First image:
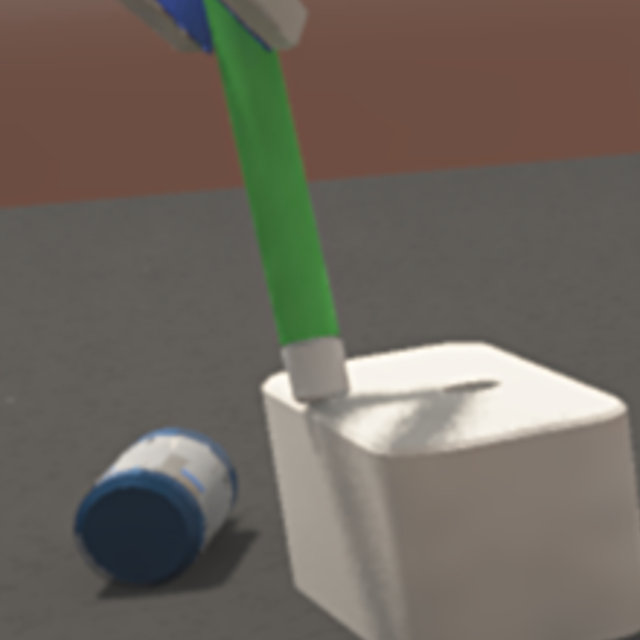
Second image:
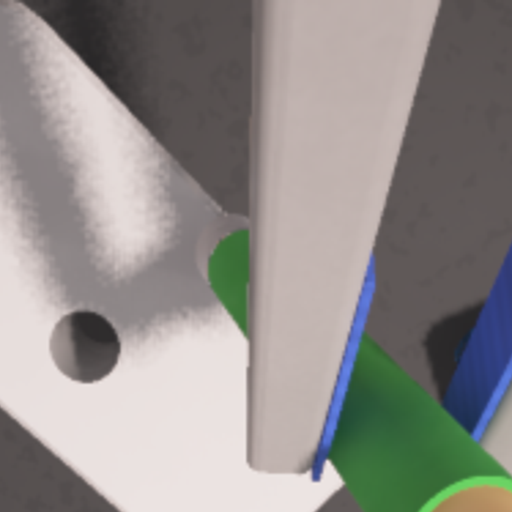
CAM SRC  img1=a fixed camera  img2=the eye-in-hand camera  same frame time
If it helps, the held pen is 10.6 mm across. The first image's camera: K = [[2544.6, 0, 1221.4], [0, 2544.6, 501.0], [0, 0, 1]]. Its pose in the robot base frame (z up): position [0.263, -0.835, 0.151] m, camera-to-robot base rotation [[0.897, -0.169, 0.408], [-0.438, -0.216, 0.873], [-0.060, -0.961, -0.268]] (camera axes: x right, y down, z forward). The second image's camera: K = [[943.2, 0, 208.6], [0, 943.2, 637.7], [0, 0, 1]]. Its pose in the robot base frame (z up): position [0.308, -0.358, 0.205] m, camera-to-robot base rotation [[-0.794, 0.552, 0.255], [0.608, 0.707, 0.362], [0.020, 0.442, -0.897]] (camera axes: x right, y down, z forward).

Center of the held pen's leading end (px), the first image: (323, 399)
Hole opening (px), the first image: (472, 386)
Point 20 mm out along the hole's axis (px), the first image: (457, 282)
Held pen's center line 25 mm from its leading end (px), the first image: (294, 267)
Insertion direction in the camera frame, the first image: [0.06, 0.96, 0.27]
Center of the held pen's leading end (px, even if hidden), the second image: (228, 250)
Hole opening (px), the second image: (84, 347)
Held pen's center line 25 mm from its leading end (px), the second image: (268, 297)
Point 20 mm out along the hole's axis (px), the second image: (70, 371)
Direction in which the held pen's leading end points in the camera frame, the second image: [-0.19, -0.57, 0.80]
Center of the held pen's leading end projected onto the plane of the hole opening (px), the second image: (228, 249)
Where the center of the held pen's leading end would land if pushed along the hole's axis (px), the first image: (324, 405)

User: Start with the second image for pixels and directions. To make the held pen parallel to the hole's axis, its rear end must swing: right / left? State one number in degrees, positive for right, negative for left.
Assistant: -10

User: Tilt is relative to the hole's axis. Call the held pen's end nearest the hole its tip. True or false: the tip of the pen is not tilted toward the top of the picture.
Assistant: False

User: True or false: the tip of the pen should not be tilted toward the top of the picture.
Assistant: True

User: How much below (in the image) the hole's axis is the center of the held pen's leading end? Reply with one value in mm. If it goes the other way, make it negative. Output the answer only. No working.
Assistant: -14

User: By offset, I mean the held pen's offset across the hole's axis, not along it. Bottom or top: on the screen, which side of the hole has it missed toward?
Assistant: top

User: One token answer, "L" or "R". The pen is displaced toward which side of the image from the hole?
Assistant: R

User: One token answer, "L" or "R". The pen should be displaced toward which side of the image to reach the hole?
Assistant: L
